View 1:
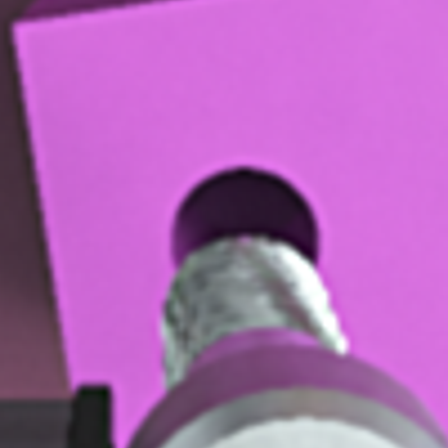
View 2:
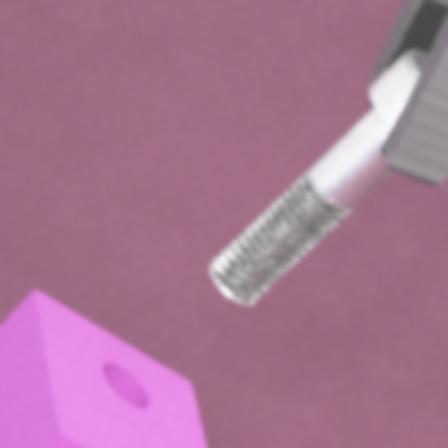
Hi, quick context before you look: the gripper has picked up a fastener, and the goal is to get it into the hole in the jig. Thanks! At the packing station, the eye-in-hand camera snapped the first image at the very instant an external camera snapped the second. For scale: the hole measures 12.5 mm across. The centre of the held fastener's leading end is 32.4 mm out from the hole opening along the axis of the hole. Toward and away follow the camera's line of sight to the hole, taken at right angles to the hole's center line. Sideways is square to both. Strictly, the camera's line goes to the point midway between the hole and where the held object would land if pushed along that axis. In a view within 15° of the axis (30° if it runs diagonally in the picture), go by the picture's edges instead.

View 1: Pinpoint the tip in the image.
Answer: (243,318)
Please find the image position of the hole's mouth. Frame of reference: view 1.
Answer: (245,241)
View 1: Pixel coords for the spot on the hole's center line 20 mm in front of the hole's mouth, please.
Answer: (241,292)
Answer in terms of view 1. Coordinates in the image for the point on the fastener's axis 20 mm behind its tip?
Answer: (258,383)
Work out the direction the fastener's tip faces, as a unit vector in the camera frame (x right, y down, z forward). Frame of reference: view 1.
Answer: [-0.02, 0.00, 1.00]
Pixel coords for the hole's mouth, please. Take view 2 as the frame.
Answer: (125,385)
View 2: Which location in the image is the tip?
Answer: (230,284)
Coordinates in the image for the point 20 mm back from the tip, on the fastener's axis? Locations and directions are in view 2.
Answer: (296,221)
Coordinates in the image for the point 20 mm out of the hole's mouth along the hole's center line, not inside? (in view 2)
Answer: (188,321)
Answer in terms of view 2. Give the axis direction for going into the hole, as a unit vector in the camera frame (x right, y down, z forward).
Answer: [-0.60, 0.70, 0.40]
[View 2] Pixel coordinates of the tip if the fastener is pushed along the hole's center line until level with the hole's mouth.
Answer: (128,388)
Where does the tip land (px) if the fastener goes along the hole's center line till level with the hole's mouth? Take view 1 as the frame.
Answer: (248,232)
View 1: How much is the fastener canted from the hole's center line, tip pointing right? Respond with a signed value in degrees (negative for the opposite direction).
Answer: -3
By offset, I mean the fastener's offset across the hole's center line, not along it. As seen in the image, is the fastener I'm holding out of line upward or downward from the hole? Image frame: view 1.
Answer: upward
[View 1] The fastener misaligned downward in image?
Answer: No
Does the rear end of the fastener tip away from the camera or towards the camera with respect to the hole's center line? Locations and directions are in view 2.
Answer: Towards
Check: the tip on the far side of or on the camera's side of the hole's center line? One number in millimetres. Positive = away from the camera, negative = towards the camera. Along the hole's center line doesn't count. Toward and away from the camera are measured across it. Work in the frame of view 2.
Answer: 0.0
